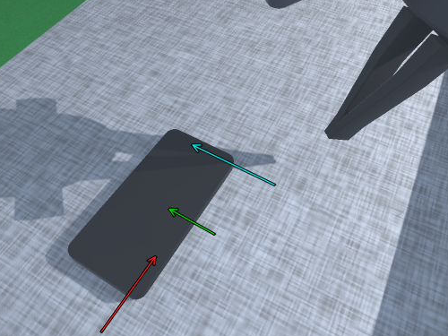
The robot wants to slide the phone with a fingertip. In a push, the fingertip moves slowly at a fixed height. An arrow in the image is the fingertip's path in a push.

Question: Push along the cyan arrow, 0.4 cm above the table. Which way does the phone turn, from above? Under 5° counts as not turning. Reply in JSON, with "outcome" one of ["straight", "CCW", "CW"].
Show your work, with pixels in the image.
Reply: The push goes from [274, 184] to [192, 145].
In the image, it goes mostly left.
The center of mass is at [157, 203].
The push's line passes above the center of mass.
Pushing left, above the center of mass, turns it counterclockwise.
Answer: {"outcome": "CCW"}
